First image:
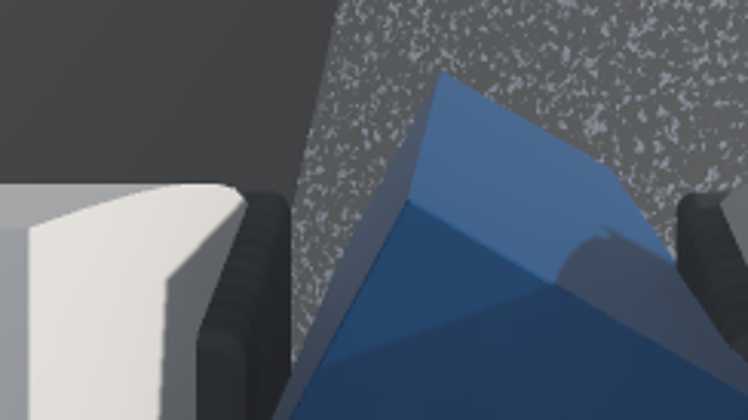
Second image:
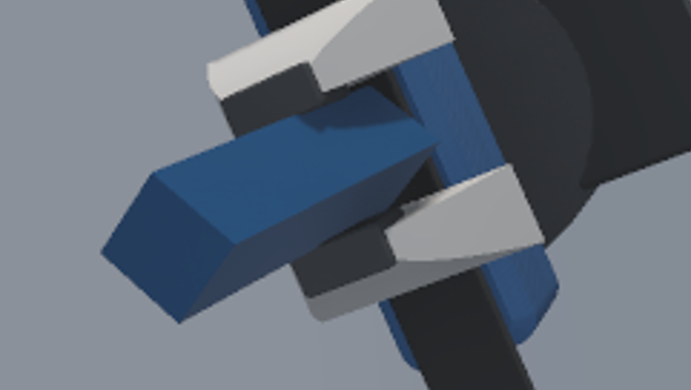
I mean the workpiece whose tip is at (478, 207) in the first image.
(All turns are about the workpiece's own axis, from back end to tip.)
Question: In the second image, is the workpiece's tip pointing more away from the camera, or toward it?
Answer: toward
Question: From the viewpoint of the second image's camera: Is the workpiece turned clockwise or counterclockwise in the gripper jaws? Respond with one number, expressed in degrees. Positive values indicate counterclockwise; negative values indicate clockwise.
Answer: 29
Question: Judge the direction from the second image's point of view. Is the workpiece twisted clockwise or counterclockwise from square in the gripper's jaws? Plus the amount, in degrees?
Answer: 29° counterclockwise
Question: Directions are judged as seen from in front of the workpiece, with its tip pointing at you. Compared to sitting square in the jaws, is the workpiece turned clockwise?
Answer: no
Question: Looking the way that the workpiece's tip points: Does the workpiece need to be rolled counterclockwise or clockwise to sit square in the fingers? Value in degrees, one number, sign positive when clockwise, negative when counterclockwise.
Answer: -29
